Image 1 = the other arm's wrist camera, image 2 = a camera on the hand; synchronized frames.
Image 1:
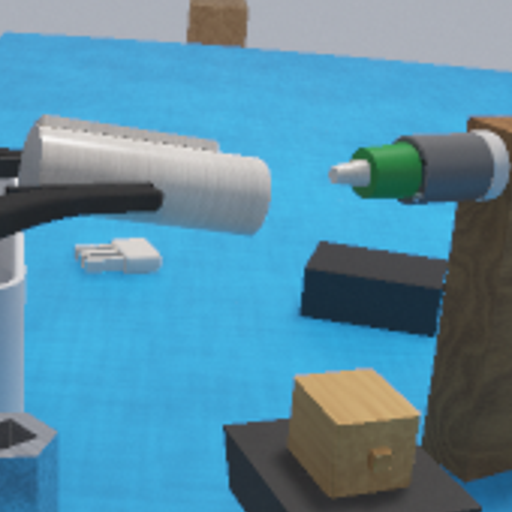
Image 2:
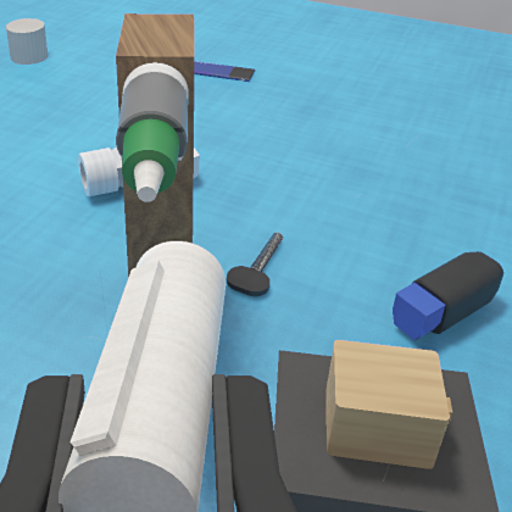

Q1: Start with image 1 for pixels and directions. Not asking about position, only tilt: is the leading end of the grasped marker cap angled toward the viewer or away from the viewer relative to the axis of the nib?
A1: toward
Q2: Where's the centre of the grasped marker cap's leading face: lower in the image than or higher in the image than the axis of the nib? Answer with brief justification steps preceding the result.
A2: Leading end at [253, 197], nib at [333, 175]
Gap along the axis ≈ 28.1 mm
Pushed straight on, it lands at [350, 190]
Its miss has a component of 16.2 px toward the bottom of the picture
Scale that way ≈ 3.92 px/mm
Offset = 16.2 / 3.92 = 4.1 mm
Answer: lower
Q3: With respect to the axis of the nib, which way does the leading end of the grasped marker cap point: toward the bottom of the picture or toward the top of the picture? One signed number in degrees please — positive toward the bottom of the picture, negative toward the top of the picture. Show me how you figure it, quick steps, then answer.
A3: Leading end at [253, 197]
50 mm back along its center line: [53, 170]
If it were straight, that would be at [57, 213]
The difference has a component of 43.2 px toward the top of the picture
At about 4.53 px/mm, that's 43.2 / 4.53 = 9.5 mm
Its back end leans asin(9.5 / 50) = 11° that way, so its leading end points toward the bottom of the picture
Answer: 11
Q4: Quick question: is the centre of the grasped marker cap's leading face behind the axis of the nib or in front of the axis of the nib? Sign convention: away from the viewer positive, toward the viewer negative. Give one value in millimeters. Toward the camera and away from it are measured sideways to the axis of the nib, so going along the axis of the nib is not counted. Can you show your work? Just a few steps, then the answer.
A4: Image 1: leading end at [253, 197], nib at [333, 175]
Image 2: leading end at [180, 280], nib at [147, 194]
Let g be the gap along the axis, d the offset away from image 1's camera, and s the offset downward in image 1
s ≈ 4.1 mm
In image 1 it looks 19.3 mm out along the axis: 0.83 g + 0.55 d = 19.3
In image 2 it looks 8.3 mm across the axis (right is positive): -0.92 d + 0.4 s = 8.3
Solving: g = 28.1 mm, d = -7.2 mm
Answer: -7.2
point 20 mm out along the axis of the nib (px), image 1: [266, 179]
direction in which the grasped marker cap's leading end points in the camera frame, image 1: [0.86, 0.11, 0.50]
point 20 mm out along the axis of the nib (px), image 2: [142, 248]
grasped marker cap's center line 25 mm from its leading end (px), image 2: [161, 359]
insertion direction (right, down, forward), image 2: [0.01, -0.55, 0.83]
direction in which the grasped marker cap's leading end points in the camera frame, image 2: [0.12, -0.40, 0.91]
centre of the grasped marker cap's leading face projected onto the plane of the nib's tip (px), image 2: [181, 200]
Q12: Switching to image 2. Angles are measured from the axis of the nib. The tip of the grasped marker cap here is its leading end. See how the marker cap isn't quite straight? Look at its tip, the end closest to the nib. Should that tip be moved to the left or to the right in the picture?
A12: Left
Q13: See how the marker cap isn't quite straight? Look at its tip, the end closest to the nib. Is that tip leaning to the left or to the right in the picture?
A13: Right
